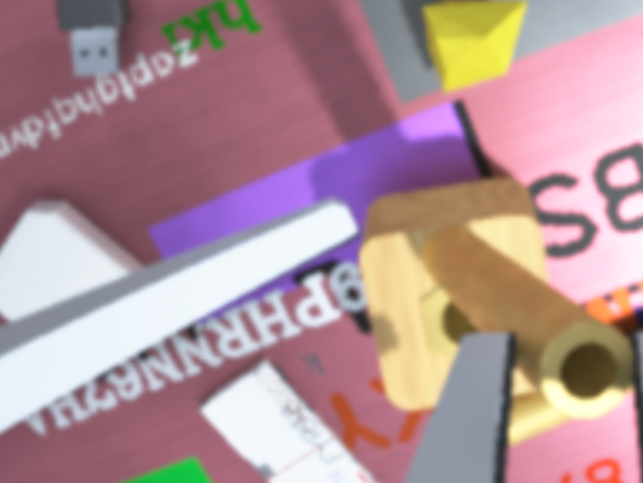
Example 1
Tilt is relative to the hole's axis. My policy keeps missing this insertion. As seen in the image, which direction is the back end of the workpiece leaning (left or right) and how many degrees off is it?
Right, 11 degrees
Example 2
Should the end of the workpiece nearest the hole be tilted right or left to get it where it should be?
right
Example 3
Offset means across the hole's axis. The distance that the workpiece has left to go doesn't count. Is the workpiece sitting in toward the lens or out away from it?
in
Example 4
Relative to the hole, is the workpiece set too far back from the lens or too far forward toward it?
Too far forward toward the lens, 18.3 mm.
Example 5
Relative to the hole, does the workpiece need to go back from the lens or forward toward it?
Back from the lens, 18.3 mm.
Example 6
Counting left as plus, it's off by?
3.3 mm
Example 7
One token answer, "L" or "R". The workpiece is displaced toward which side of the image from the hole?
L
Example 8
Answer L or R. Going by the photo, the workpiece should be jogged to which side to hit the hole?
R
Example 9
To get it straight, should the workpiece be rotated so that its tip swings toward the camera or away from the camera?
Toward the camera
